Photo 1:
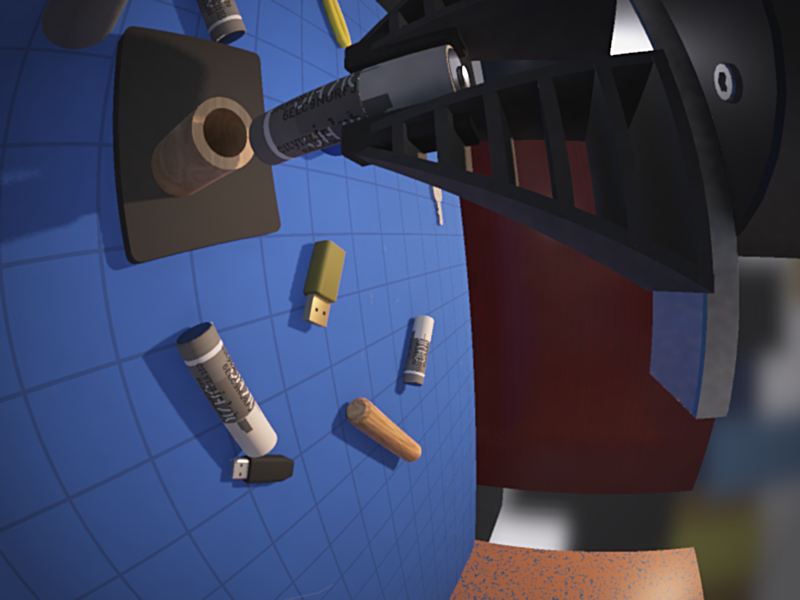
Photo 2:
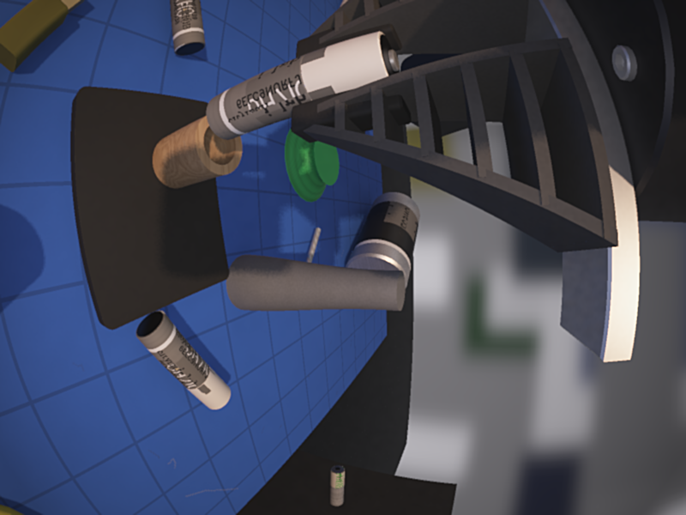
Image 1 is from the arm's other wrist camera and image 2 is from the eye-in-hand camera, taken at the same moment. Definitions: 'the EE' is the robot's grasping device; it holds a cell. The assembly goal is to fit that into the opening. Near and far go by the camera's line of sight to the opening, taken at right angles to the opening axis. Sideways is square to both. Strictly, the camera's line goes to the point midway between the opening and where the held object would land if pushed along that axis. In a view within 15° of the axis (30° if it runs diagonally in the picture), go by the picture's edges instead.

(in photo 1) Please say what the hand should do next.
Shift the cell 7.8 mm toward the top of the picture and 3.3 mm toward the viewer. Then slide it straight in.
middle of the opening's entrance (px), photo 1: (226, 132)
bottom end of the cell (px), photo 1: (268, 140)
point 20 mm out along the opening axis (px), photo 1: (276, 101)
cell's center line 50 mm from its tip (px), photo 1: (459, 78)
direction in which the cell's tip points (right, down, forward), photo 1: [-0.90, 0.01, 0.43]
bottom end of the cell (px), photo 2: (223, 117)
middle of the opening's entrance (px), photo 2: (220, 143)
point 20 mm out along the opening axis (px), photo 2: (267, 127)
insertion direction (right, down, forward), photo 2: [-0.91, -0.01, 0.41]
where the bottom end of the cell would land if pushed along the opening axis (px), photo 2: (204, 126)
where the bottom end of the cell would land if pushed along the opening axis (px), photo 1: (247, 151)
